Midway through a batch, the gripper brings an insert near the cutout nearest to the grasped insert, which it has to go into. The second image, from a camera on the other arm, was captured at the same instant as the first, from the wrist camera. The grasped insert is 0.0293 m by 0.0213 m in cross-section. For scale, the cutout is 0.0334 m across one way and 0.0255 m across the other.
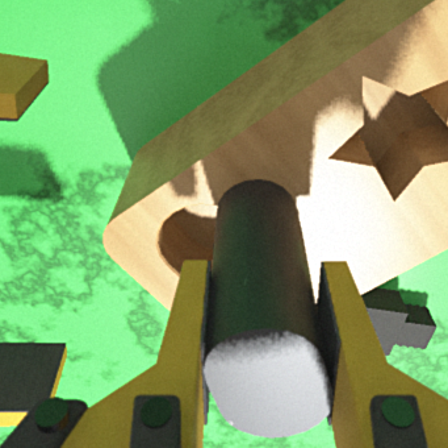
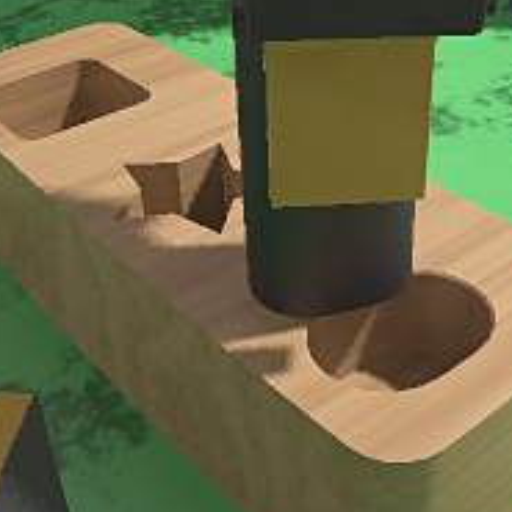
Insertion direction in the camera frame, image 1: [0.00, -0.44, 0.90]

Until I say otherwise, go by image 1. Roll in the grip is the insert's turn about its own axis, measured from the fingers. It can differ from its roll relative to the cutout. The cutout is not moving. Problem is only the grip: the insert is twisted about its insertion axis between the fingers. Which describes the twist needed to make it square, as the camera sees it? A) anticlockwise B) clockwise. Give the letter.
B

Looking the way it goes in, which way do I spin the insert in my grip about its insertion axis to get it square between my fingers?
Clockwise
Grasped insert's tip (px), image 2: (330, 274)

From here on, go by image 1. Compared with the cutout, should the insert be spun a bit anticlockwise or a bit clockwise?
anticlockwise

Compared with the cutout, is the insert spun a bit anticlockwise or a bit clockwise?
clockwise
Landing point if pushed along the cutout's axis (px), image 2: (330, 281)

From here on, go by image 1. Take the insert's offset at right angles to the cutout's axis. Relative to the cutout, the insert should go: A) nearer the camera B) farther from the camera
B
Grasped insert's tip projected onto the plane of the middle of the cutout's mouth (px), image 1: (260, 222)

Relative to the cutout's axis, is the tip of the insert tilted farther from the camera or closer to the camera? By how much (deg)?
0 degrees
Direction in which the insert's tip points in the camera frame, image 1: [0.00, -0.43, 0.90]
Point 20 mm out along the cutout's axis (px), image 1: (207, 306)
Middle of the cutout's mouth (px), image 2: (400, 325)
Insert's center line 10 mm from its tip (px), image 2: (330, 227)
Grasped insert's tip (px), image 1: (260, 225)
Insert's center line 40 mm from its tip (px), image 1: (267, 349)
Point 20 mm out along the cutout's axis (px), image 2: (406, 226)
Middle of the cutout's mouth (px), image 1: (212, 252)
